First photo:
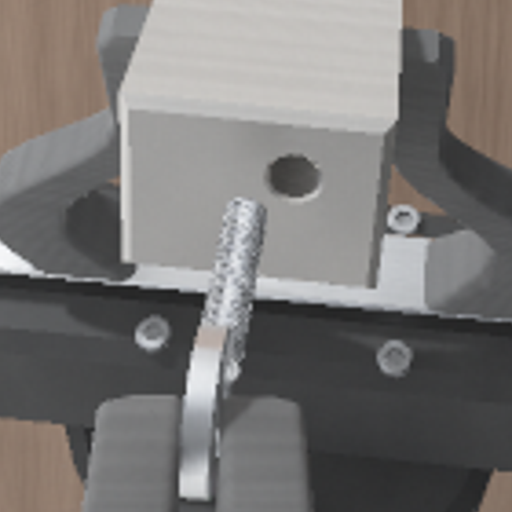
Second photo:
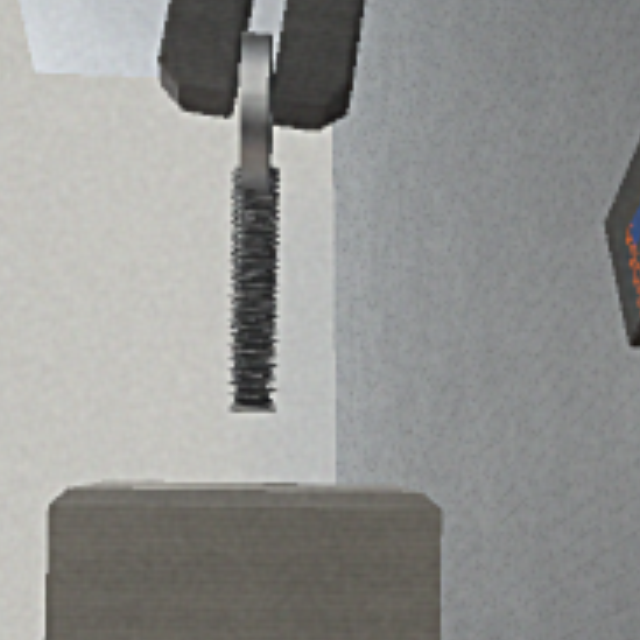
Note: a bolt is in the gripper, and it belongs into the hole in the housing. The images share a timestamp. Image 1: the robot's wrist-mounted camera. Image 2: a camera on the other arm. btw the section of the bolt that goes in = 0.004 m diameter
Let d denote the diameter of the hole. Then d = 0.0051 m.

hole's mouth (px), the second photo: (300, 485)
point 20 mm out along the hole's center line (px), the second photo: (303, 231)
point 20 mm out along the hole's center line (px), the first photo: (271, 329)
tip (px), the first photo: (246, 213)
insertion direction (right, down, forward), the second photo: [-0.01, 1.00, -0.06]
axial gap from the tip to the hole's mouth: 6 mm
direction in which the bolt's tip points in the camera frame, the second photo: [-0.01, 1.00, -0.06]
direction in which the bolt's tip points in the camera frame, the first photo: [0.09, -0.52, 0.85]
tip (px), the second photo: (252, 411)
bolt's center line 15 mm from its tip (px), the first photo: (223, 330)
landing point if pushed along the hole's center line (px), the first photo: (254, 175)
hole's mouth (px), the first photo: (293, 178)
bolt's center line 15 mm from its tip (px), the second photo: (255, 221)

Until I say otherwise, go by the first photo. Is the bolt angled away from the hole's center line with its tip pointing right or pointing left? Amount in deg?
0.0 deg
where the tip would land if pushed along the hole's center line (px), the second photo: (250, 485)
